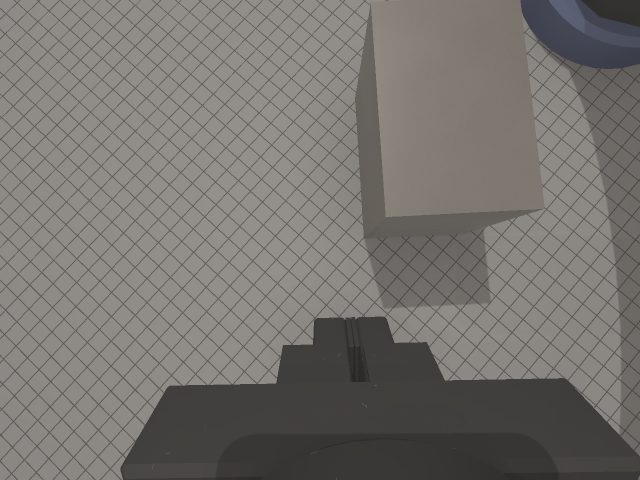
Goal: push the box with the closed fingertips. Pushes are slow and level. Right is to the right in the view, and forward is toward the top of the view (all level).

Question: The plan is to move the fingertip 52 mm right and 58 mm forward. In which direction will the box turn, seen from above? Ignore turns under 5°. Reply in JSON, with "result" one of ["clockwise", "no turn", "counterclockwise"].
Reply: {"result": "counterclockwise"}

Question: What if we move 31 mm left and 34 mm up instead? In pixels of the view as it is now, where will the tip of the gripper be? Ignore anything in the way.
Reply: [266, 353]

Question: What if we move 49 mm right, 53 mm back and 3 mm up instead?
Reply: [469, 469]
